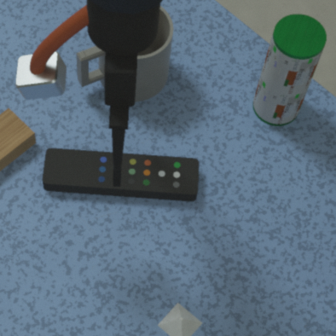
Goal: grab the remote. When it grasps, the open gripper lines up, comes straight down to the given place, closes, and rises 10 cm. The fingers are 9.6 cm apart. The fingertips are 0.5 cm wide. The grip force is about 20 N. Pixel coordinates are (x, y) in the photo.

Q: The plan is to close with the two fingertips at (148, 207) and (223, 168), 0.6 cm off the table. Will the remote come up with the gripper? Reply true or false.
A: false
